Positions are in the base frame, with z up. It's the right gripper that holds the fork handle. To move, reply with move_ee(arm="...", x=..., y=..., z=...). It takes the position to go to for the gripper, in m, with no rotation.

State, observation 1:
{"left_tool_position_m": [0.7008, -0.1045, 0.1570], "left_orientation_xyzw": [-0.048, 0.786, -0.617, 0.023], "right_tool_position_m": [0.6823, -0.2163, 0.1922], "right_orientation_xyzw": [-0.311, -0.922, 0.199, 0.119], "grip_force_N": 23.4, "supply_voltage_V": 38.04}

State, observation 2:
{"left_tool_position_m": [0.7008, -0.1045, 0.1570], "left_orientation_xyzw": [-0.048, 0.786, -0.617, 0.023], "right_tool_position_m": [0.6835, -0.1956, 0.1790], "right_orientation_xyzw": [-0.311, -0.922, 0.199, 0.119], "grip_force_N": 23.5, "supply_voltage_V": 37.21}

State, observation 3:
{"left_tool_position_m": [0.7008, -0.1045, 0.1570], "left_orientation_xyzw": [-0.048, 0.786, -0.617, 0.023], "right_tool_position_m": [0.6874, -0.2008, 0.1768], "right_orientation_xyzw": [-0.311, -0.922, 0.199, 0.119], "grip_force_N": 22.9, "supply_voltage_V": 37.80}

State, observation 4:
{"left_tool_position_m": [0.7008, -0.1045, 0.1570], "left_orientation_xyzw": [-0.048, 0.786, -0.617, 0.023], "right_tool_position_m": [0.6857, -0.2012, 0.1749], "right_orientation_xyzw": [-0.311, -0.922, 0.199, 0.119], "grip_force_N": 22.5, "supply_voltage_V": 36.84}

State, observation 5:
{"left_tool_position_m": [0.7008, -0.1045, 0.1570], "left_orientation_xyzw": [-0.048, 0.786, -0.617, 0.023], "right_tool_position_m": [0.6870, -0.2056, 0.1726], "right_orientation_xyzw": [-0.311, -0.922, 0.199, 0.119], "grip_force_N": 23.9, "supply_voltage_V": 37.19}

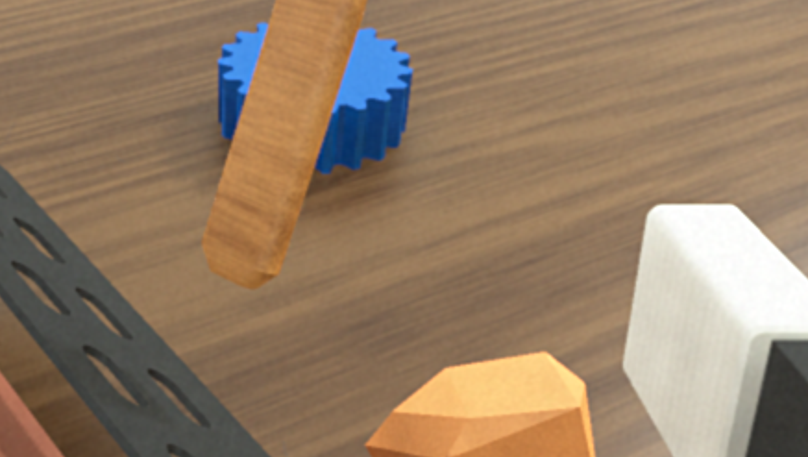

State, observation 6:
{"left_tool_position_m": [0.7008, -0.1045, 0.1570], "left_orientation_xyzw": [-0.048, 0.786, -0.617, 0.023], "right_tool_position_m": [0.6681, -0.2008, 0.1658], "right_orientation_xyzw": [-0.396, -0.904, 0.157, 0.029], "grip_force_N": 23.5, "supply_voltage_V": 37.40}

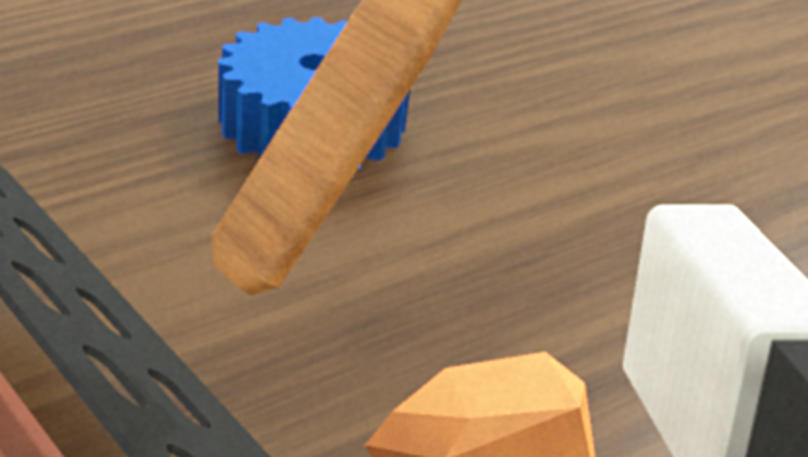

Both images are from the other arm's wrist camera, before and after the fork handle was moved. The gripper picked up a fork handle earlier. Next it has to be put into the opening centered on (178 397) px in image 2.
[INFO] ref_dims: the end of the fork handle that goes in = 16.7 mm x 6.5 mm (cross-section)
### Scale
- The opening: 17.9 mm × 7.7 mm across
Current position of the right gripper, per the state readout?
[0.6681, -0.2008, 0.1658]
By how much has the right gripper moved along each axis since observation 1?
[-0.0142, 0.0155, -0.0264]
